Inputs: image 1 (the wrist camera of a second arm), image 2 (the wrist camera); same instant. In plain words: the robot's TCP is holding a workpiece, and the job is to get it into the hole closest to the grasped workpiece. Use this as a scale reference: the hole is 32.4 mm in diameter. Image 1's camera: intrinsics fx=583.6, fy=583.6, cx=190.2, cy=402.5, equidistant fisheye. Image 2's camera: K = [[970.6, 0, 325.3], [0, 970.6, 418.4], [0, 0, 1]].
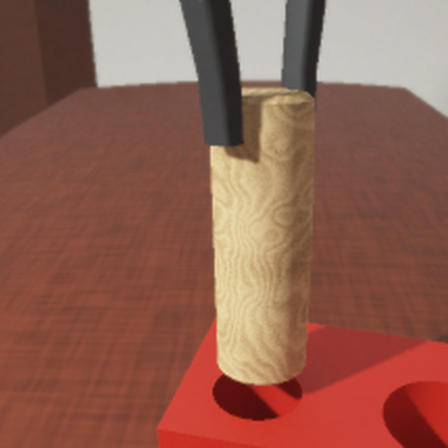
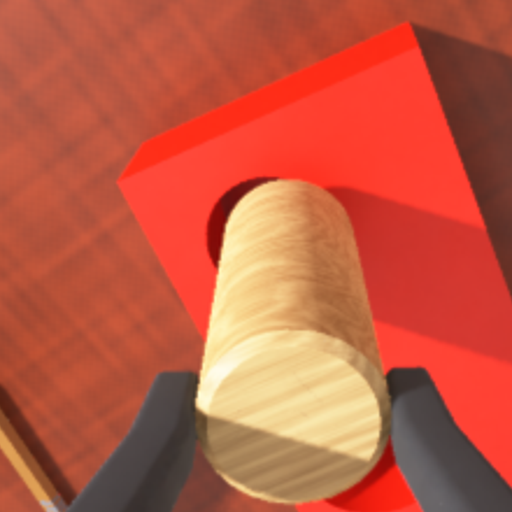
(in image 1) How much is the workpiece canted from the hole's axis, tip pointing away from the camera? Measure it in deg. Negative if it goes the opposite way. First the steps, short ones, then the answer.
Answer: Tip at (261, 364)
50 mm back along its center line: (262, 231)
If it were straight, that would be at (263, 235)
The difference has a component of 4.0 px away from the camera
At about 1.21 px/mm, that's 4.0 / 1.21 = 3.3 mm
Its tail end leans asin(3.3 / 50) = 4° that way, so its tip points towards the camera
Final answer: -4
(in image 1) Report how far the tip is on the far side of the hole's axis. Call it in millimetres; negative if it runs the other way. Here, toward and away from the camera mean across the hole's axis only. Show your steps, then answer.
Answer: Image 1: tip at (261, 364), hole at (257, 391)
Image 2: tip at (289, 241), hole at (269, 239)
Let g be the gap along the axis, d the offset away from image 1's camera, and s the offset to the right in image 1
s ≈ 1.3 mm
In image 1 it looks 9.5 mm out along the axis: 0.79 g + 0.62 d = 9.5
In image 2 it looks -0.4 mm out along the axis: 0.35 g - 0.68 d + 0.65 s = -0.4
Solving: g = 7.5 mm, d = 5.7 mm
Final answer: 5.7
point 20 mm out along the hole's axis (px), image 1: (258, 344)
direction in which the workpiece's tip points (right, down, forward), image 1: [0.05, 0.81, 0.58]
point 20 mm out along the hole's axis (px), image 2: (264, 269)
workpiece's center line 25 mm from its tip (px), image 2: (290, 276)
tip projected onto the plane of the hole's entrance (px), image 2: (290, 231)
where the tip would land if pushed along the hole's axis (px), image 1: (261, 381)
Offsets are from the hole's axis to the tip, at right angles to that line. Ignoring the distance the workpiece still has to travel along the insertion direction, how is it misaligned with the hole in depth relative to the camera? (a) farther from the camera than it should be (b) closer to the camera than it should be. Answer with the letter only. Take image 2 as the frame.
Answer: b
